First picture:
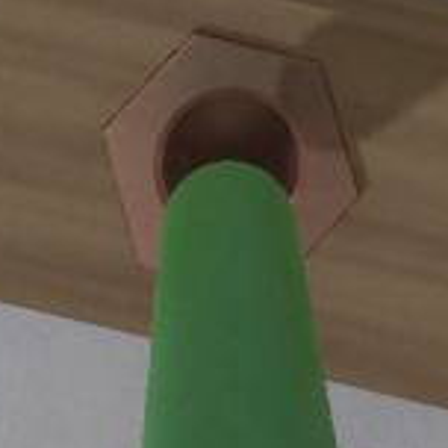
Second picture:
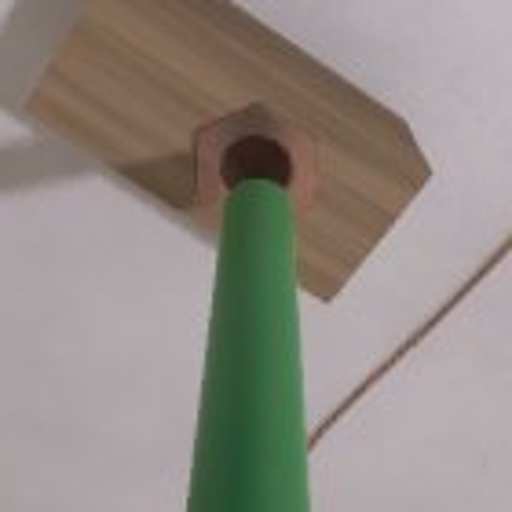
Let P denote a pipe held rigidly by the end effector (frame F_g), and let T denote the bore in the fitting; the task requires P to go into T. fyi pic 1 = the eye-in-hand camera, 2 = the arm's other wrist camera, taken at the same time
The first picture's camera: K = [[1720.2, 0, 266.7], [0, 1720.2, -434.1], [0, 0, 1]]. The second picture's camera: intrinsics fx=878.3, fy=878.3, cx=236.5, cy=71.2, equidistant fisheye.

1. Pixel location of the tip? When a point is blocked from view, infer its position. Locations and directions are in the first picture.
(228, 230)

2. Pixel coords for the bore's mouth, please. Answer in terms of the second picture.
(255, 170)

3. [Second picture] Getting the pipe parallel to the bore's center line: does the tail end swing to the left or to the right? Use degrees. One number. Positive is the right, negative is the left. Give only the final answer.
-0.1

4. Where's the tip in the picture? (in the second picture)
(257, 210)

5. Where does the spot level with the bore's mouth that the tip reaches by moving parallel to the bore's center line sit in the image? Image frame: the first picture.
(225, 170)

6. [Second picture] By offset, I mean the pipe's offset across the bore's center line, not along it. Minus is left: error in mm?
0.8 mm

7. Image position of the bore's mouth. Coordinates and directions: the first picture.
(231, 166)

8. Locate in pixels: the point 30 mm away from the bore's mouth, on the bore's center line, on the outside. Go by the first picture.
(237, 250)

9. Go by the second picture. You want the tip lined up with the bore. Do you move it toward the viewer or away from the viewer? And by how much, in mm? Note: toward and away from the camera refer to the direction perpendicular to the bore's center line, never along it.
away, 0.3 mm

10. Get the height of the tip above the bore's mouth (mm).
22.1 mm

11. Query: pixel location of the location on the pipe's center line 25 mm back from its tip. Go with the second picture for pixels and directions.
(255, 272)

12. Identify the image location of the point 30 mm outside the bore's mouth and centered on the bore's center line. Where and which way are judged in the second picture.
(252, 229)

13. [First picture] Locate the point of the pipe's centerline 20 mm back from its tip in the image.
(232, 299)

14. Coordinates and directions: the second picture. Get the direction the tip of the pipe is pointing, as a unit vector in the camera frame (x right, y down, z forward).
[0.03, -0.24, 0.97]

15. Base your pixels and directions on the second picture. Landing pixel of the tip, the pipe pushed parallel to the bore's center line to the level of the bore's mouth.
(258, 169)

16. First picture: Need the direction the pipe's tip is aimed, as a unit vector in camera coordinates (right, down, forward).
[-0.04, 0.10, 0.99]

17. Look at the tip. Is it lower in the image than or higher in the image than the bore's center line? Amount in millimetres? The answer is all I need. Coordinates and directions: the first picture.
lower, 0.5 mm
